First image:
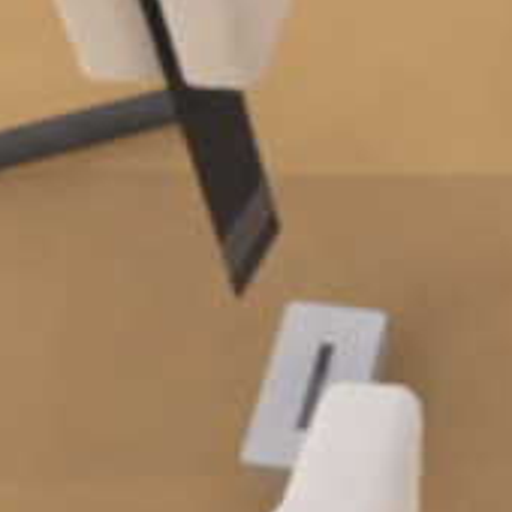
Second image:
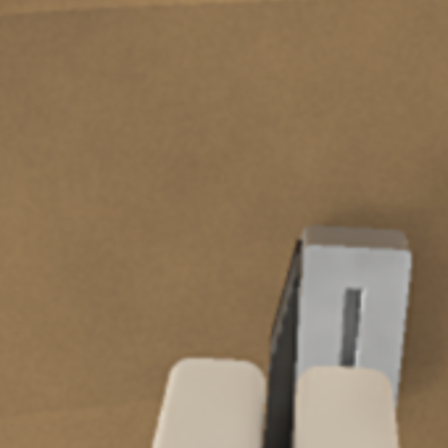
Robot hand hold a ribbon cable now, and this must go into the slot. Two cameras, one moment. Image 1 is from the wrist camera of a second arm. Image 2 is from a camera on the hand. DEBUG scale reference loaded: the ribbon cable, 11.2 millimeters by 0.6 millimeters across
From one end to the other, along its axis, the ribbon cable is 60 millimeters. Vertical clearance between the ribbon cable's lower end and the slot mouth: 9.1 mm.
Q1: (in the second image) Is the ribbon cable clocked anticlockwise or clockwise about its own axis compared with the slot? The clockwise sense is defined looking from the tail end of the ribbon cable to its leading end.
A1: Clockwise
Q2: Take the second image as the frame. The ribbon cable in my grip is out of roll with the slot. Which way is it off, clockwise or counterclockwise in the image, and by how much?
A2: Clockwise, by 11°.
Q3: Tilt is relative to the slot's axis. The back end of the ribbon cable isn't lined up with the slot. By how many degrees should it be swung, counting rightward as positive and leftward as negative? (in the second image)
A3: +3°
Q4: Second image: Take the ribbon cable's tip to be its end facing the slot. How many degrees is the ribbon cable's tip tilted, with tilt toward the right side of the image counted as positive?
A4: 3°
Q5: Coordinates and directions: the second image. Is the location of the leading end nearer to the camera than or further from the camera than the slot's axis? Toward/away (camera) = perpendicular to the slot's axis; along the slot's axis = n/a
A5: Nearer
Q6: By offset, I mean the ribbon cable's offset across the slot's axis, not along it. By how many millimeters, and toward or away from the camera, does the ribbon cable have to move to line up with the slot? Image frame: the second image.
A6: 11.4 mm away from the camera.
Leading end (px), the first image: (258, 262)
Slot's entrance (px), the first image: (315, 383)
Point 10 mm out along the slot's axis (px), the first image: (306, 335)
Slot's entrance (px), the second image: (350, 338)
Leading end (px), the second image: (286, 286)
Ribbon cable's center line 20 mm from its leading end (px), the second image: (281, 370)
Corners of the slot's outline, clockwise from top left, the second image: (347, 290), (362, 290), (353, 386), (338, 385)
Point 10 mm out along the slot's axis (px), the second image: (356, 378)
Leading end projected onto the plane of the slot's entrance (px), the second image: (284, 255)
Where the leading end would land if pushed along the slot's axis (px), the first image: (269, 308)
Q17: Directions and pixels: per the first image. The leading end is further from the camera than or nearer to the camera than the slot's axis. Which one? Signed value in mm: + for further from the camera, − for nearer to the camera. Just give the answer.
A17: 12.6
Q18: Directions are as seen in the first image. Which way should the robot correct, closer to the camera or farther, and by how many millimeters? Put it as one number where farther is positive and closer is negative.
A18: -12.6 mm
